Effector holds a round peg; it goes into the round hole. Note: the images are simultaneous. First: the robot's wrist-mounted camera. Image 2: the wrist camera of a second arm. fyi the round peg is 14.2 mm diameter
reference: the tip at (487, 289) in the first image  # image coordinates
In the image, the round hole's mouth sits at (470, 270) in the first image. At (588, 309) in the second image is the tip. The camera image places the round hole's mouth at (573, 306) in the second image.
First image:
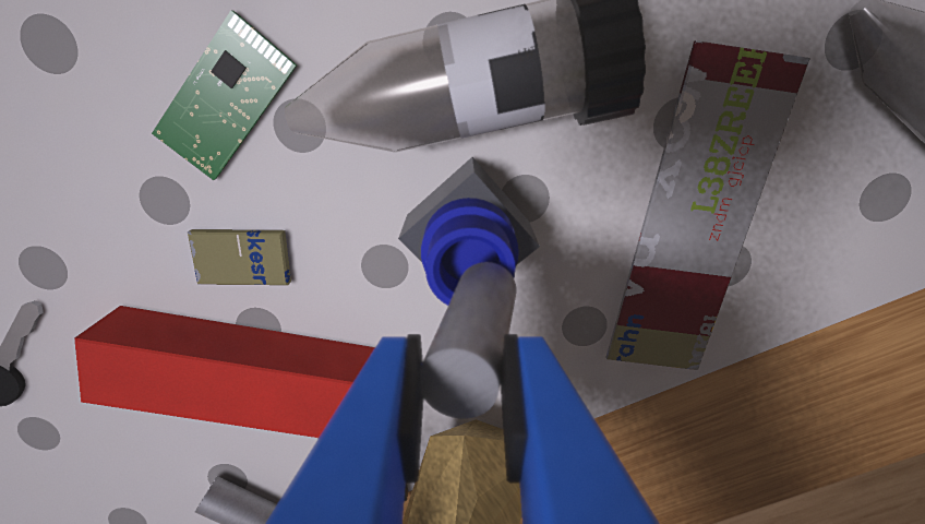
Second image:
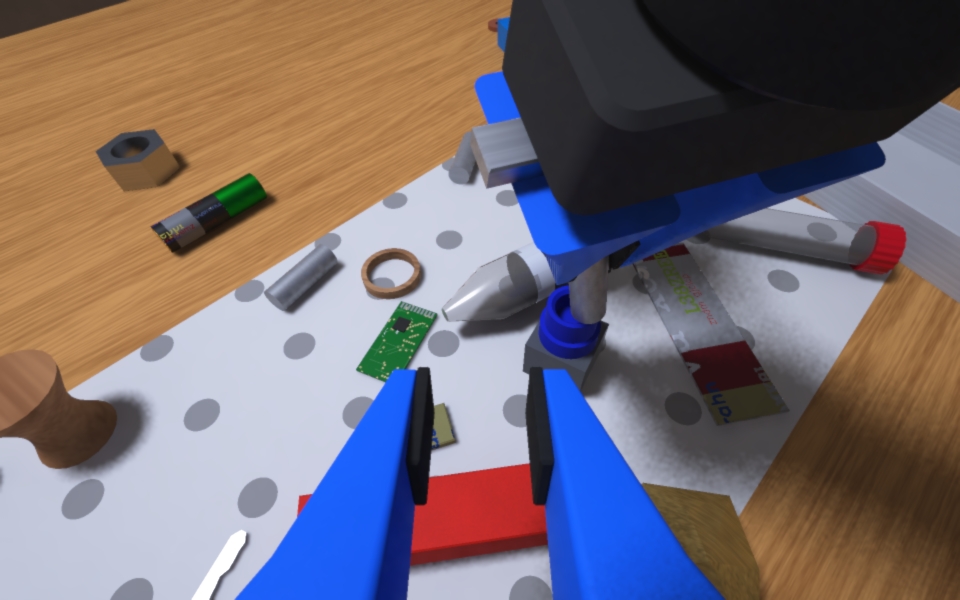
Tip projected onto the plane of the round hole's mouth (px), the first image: (487, 286)
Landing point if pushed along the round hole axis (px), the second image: (587, 311)
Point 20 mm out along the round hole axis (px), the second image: (580, 274)

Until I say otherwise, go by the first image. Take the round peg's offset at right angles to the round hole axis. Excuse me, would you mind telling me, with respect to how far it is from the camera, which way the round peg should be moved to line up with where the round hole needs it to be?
Nearer the camera

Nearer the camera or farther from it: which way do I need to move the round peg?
Nearer the camera.
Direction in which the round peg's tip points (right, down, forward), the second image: [0.19, 0.56, 0.81]
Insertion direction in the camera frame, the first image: [0.00, -0.37, 0.93]
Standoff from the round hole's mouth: 1.4 mm
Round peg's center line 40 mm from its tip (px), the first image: (457, 384)
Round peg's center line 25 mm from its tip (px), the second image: (587, 271)

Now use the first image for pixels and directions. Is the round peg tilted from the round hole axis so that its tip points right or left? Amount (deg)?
Right, 10°
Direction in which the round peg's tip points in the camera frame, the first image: [0.17, -0.36, 0.92]
